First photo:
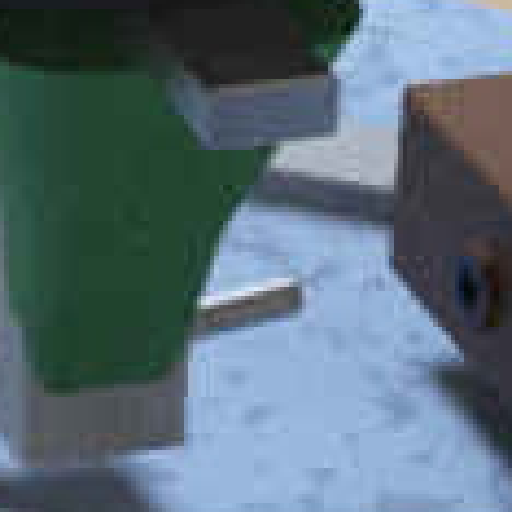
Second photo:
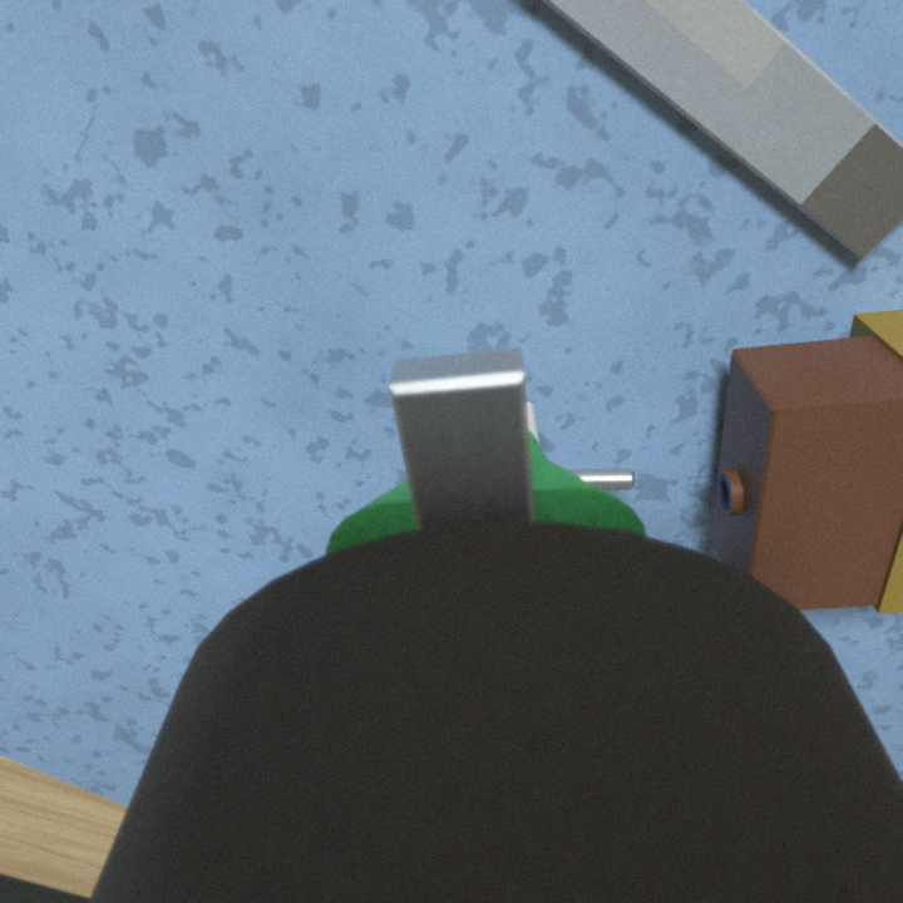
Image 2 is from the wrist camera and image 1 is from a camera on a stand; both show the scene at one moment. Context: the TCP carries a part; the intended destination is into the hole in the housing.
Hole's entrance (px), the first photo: (468, 288)
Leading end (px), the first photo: (298, 295)
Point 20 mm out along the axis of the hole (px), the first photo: (286, 313)
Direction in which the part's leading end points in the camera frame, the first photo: [0.95, -0.23, 0.21]
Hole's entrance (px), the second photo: (724, 492)
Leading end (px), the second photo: (634, 479)
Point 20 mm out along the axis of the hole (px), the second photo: (618, 500)
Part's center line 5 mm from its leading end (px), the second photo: (607, 479)
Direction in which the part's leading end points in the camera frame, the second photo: [0.98, -0.02, -0.19]
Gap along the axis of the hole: 16.9 mm
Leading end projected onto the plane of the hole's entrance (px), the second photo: (725, 471)
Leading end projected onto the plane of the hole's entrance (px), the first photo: (450, 274)
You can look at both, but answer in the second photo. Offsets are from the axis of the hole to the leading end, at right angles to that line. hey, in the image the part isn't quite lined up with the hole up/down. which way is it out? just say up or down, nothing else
up
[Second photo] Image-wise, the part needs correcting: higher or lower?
Lower
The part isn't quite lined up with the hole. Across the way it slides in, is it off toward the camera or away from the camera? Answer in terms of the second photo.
toward
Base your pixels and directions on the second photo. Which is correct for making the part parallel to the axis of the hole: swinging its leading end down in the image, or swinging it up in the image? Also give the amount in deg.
Up, 4°
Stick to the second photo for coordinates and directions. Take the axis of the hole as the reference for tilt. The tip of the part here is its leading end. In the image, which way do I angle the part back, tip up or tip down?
Tip up
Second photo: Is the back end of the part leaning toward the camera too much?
No
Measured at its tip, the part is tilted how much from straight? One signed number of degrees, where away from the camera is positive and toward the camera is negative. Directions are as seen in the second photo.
-6°
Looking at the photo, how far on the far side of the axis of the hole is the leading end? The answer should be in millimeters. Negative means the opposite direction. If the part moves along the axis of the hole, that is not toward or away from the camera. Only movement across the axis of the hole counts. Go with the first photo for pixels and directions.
4.2
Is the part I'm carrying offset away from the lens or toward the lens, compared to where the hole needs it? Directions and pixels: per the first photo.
It's offset away from the lens.
